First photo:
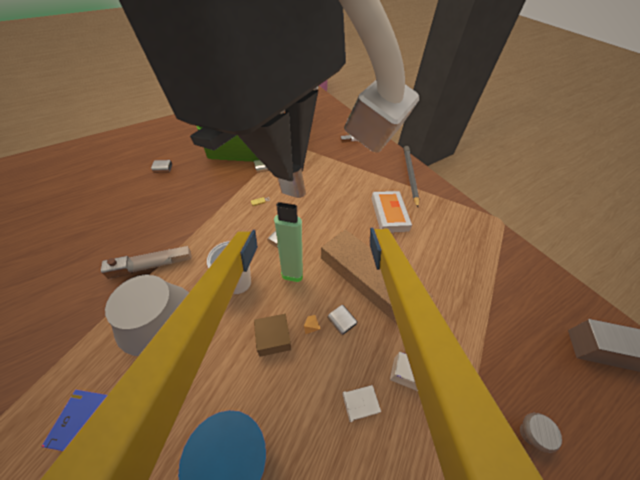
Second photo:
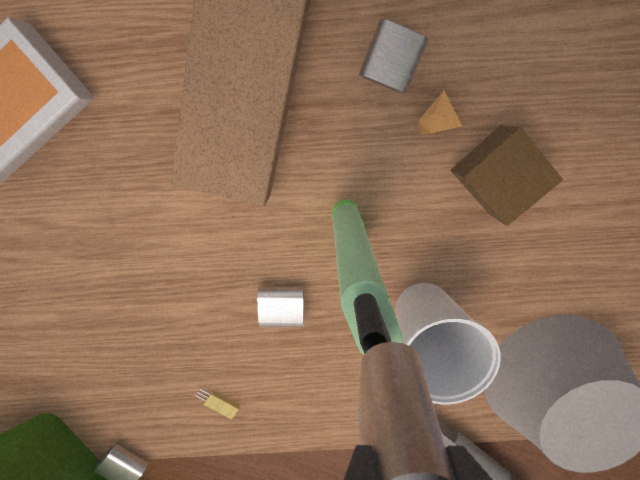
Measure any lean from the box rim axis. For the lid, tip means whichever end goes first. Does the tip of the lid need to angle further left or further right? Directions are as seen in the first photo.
Further left
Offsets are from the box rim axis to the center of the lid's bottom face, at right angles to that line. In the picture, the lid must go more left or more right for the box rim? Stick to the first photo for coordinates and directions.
More left
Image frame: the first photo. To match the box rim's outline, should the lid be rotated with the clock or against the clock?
against
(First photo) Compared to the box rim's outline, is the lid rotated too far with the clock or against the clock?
with
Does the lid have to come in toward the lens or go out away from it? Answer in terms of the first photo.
out
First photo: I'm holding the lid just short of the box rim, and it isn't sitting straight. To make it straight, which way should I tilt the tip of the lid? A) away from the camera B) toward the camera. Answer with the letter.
A
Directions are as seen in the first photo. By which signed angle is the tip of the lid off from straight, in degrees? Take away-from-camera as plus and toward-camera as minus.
-6°
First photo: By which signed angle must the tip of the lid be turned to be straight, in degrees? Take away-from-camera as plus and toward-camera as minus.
+6°
